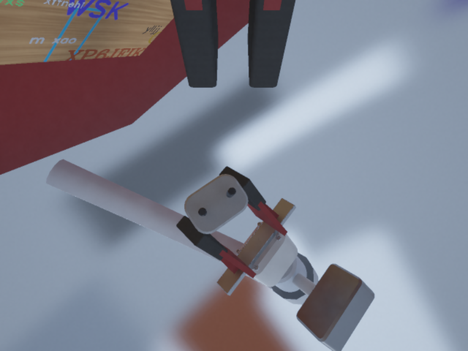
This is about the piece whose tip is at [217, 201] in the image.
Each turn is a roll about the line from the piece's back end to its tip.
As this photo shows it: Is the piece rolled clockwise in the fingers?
Yes

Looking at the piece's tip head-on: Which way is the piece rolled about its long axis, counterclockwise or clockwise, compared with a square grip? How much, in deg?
Clockwise, 16°

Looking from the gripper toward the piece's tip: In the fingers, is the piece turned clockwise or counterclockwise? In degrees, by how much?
Counterclockwise, 16°

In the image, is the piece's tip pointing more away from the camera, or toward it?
Toward

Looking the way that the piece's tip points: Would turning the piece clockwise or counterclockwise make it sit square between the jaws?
Clockwise
